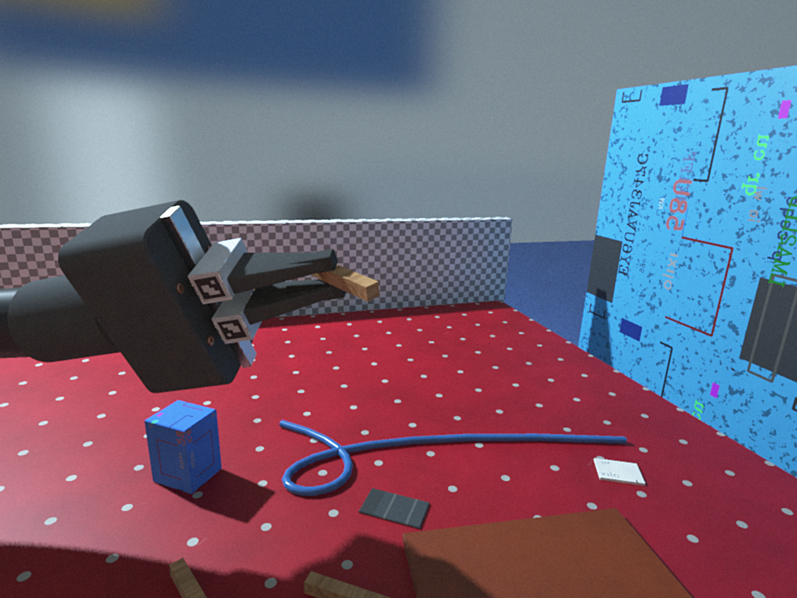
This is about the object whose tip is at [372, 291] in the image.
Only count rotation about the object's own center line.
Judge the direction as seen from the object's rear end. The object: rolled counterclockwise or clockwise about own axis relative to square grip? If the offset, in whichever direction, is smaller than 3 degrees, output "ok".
counterclockwise
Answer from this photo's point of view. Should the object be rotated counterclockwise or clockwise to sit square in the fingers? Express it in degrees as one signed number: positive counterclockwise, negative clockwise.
10
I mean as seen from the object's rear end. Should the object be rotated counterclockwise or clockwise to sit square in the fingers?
clockwise
